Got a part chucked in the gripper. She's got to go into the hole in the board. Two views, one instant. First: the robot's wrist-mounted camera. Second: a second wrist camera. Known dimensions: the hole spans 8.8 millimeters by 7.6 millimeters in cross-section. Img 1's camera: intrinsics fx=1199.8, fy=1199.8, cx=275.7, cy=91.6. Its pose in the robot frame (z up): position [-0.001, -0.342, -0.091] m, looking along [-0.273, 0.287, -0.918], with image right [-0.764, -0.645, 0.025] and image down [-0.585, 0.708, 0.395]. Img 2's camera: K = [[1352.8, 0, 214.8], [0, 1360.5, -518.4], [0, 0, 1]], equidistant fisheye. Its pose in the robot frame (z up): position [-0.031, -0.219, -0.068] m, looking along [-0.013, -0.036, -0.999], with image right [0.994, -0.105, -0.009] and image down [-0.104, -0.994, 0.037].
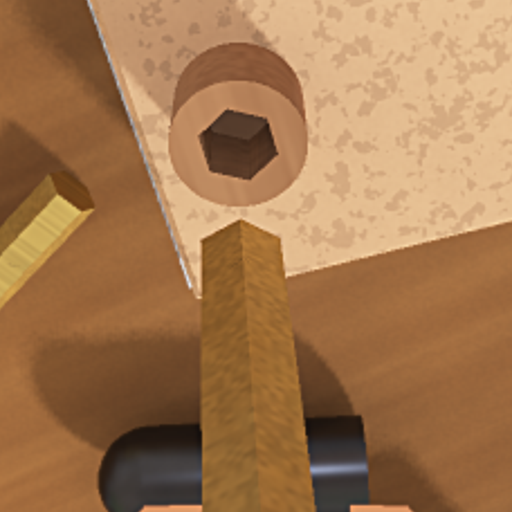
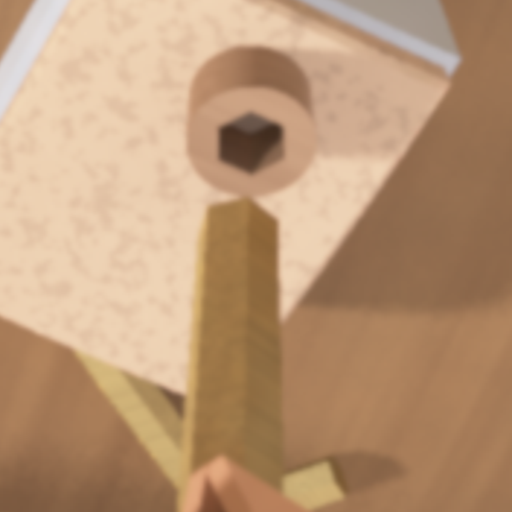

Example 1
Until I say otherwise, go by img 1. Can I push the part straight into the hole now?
Not yet. Swing the part's rear end 2.0° left, pivoting on its tip. Twist it 15.3° counterclockwise, as seen from its rear end. Shift the part 2.0 mm toward the camera. Then slide it straight in.
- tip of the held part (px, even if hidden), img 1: (240, 256)
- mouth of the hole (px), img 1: (238, 145)
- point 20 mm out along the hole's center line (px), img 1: (237, 240)
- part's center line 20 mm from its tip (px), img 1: (249, 389)
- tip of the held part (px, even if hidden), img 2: (237, 225)
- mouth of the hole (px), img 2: (251, 143)
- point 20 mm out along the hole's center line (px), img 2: (254, 238)
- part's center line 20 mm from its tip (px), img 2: (234, 349)
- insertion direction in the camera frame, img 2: [0.01, -0.04, 1.00]
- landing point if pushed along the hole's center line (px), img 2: (236, 134)
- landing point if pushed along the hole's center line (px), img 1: (240, 162)
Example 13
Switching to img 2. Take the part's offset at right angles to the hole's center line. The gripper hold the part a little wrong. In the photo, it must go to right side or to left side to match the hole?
Right side
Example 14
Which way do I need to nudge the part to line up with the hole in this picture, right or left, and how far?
Right, 1.6 mm
